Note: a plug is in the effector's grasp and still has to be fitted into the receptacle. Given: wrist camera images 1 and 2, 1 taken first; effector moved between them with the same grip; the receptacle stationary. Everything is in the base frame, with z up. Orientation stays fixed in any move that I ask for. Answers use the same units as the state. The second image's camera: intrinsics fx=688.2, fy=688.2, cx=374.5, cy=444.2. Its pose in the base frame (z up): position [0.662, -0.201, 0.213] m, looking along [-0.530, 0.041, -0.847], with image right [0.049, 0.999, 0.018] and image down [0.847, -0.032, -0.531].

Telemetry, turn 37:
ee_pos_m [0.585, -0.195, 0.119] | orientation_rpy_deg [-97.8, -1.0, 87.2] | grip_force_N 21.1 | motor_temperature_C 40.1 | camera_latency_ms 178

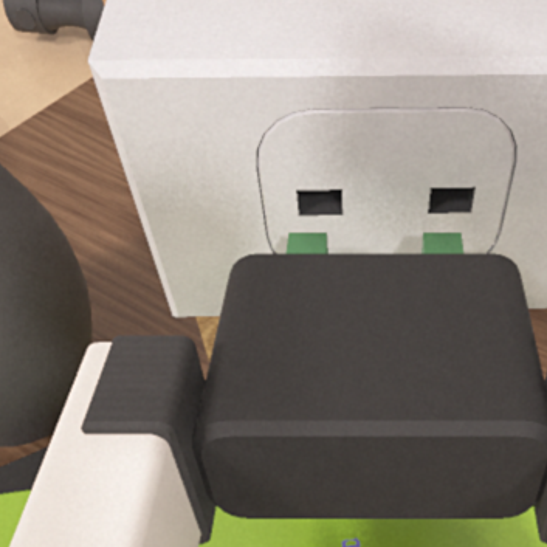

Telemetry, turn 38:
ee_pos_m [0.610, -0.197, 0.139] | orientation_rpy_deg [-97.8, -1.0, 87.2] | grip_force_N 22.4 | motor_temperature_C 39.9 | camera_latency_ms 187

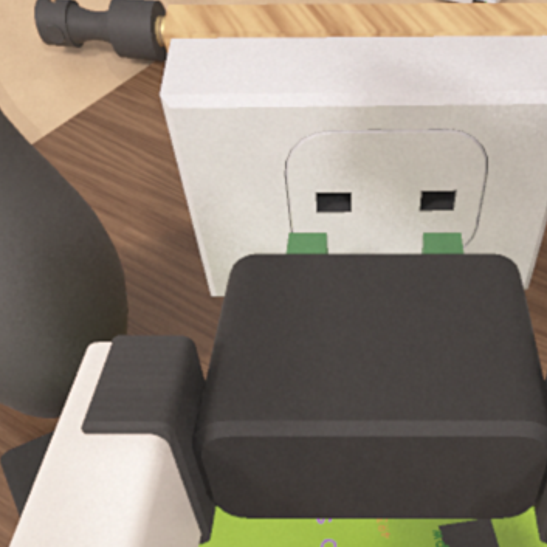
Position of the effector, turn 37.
[0.585, -0.195, 0.119]
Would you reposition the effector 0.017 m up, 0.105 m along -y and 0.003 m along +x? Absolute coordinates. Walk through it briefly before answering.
Now at [0.610, -0.197, 0.139]
Move by [0.003, -0.105, 0.017]
x: 0.610 + 0.003 = 0.613
y: -0.197 - 0.105 = -0.302
z: 0.139 + 0.017 = 0.156
=> [0.613, -0.302, 0.156]
